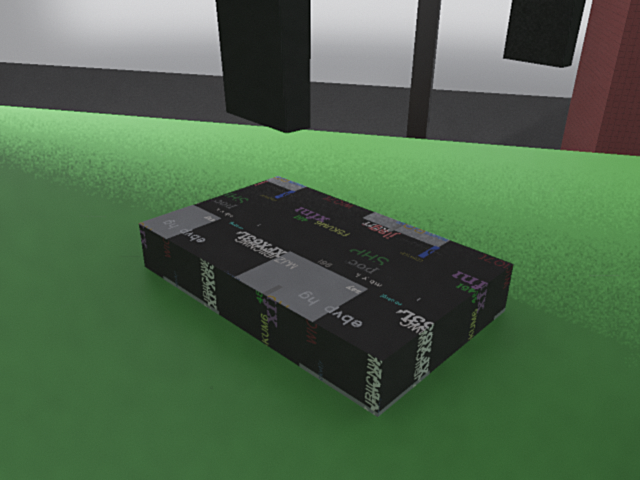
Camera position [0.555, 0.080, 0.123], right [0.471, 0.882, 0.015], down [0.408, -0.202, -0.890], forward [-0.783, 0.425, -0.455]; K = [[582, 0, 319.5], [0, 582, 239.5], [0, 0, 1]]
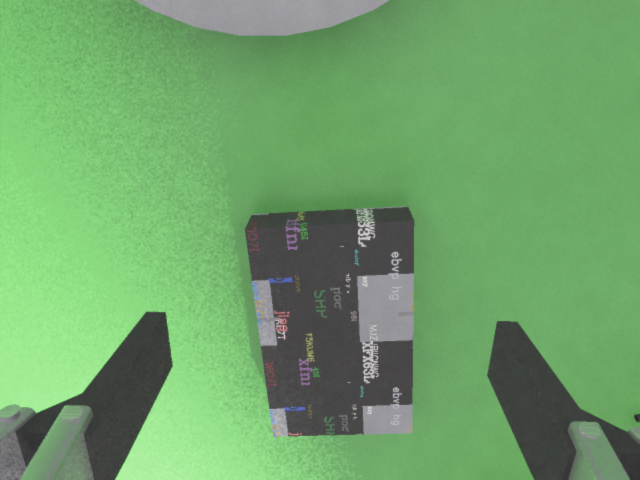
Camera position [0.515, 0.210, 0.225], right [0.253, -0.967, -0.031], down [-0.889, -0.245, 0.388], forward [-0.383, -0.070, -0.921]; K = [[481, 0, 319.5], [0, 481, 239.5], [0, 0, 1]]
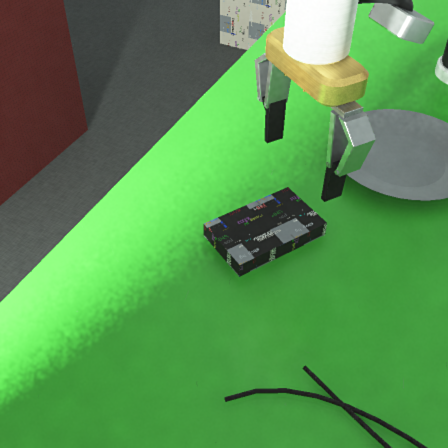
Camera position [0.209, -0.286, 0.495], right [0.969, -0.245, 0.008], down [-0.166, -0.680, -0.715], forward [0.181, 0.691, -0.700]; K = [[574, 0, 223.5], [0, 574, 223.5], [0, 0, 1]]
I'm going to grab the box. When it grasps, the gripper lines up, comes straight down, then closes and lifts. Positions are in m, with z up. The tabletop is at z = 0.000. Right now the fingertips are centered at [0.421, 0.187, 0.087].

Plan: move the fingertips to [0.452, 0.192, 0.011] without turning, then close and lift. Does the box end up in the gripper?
No
